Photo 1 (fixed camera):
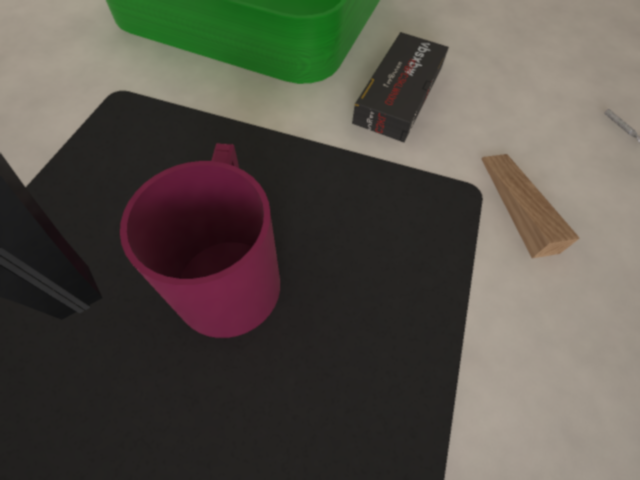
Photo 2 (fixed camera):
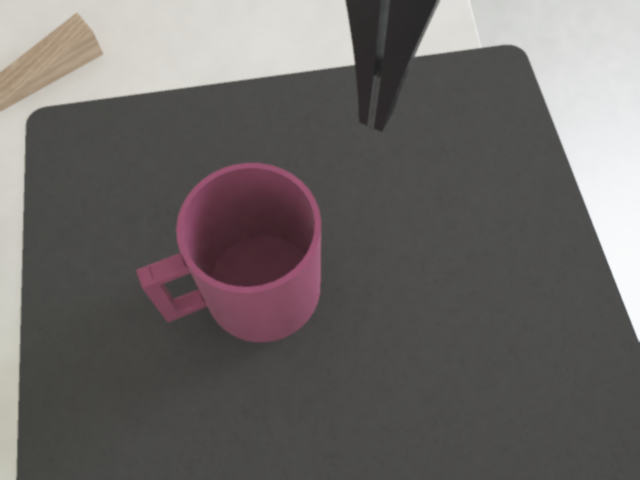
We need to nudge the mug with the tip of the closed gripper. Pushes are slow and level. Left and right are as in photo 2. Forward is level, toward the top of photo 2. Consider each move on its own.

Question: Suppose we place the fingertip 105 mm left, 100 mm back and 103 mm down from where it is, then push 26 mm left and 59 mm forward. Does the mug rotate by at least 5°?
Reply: Yes

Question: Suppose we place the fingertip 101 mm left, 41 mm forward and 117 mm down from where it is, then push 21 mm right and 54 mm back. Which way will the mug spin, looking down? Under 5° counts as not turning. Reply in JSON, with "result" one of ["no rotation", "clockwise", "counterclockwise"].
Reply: {"result": "no rotation"}

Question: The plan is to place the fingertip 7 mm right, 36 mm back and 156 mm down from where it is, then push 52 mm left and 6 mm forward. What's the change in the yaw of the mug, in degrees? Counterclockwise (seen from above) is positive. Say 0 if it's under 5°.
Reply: 0

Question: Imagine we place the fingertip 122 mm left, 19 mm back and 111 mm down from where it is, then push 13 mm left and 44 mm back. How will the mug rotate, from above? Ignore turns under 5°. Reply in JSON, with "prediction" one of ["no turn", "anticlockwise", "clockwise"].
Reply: {"prediction": "anticlockwise"}

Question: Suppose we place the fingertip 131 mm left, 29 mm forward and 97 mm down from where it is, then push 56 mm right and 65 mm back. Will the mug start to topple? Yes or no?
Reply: No

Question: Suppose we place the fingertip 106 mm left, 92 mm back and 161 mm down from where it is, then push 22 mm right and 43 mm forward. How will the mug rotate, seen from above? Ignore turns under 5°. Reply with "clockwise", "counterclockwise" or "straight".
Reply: straight

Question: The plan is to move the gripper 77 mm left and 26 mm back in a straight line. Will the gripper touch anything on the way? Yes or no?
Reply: No
